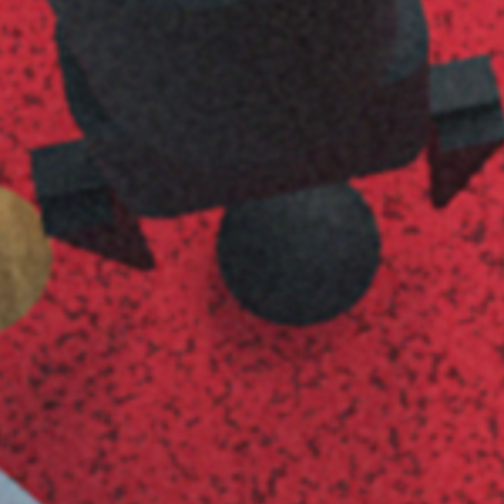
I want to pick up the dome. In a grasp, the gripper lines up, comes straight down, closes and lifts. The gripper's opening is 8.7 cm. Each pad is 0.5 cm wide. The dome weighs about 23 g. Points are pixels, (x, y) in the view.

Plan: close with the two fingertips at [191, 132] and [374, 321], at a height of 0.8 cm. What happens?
It's held firmly, and lifts cleanly.
